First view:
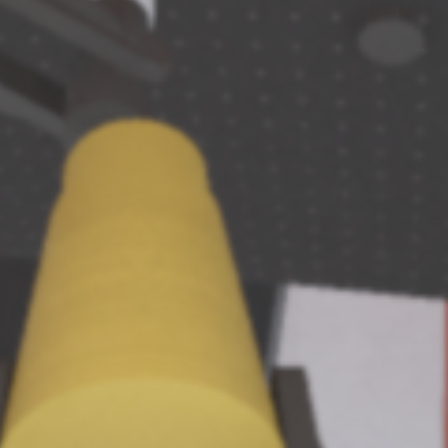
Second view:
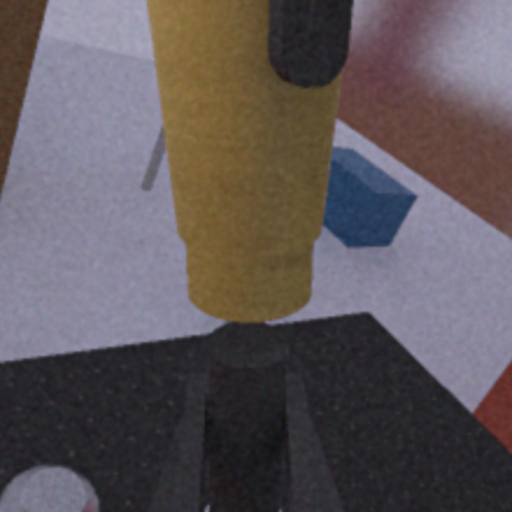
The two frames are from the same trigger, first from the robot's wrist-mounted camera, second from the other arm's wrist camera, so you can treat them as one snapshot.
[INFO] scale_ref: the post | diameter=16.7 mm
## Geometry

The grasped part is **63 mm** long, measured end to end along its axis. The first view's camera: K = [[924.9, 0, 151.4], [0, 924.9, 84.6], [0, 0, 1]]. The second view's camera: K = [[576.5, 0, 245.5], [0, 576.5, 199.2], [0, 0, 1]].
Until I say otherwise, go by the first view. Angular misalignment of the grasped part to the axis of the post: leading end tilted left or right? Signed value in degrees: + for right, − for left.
-2
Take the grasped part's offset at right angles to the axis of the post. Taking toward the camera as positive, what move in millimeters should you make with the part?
2.9 mm
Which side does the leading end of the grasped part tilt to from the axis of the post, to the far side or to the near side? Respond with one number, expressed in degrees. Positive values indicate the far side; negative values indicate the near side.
1
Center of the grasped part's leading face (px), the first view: [134, 178]
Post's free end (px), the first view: [105, 137]
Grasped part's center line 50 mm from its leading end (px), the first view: [139, 396]
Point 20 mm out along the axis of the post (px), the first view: [99, 204]
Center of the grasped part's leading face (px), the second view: [249, 290]
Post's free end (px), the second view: [247, 342]
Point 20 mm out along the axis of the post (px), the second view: [249, 254]
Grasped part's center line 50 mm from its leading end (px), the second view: [249, 45]
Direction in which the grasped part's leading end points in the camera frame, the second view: [0.00, 0.94, 0.33]
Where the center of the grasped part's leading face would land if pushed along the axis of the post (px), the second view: [248, 324]
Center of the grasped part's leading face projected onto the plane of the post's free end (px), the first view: [135, 151]
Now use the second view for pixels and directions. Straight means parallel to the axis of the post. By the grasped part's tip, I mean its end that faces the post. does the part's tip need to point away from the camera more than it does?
yes
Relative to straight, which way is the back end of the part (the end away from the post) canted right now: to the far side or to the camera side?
Far side
